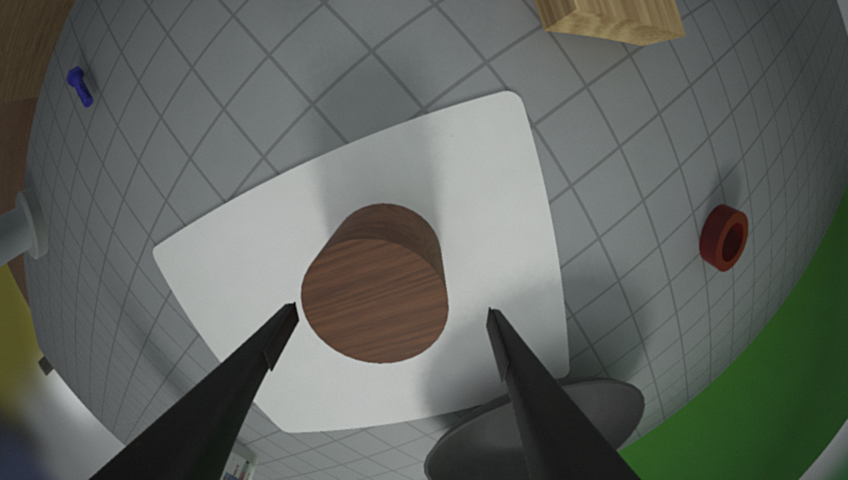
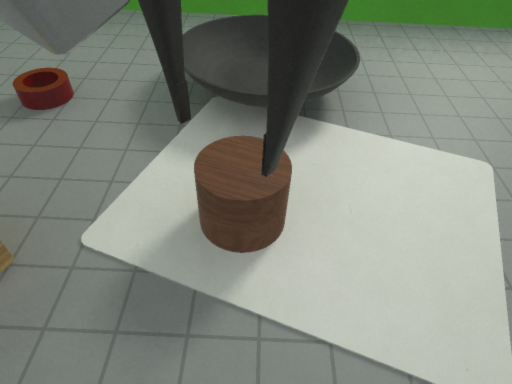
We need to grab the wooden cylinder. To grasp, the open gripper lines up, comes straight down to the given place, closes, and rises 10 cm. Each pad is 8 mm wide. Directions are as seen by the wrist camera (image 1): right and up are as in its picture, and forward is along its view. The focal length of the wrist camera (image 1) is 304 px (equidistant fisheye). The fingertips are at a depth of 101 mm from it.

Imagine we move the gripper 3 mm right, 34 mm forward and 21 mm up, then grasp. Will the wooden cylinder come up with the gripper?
No

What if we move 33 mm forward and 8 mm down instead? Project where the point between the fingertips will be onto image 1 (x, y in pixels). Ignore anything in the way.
(398, 316)

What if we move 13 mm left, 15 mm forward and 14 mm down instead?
(363, 339)

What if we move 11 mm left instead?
(357, 315)

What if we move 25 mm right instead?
(463, 316)

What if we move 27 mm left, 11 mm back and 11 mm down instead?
(306, 353)

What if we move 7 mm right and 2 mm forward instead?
(411, 314)

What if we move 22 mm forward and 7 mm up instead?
(395, 287)

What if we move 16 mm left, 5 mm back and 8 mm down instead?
(343, 339)
